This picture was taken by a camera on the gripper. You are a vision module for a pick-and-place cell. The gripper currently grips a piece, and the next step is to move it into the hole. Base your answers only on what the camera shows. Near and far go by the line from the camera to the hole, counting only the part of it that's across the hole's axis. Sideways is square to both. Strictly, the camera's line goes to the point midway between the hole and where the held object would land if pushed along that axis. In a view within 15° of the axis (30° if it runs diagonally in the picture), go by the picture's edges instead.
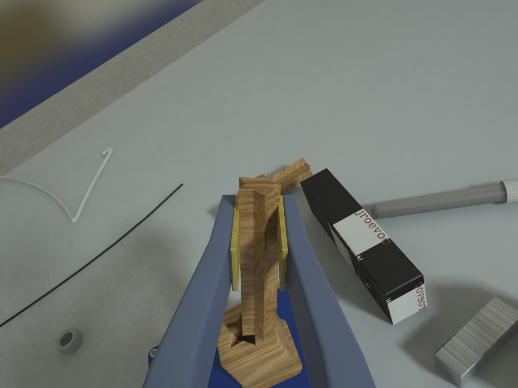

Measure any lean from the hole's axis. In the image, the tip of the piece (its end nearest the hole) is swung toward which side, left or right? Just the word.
left
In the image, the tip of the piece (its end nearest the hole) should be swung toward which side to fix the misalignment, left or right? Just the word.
right
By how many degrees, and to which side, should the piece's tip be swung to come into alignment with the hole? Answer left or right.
24 degrees, right
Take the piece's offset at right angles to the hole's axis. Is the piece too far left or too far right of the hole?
right
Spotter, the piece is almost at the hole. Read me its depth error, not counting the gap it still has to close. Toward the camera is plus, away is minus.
+8.1 mm
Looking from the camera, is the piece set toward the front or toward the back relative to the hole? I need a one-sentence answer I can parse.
It is set toward the front.
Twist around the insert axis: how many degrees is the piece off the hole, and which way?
14°, clockwise
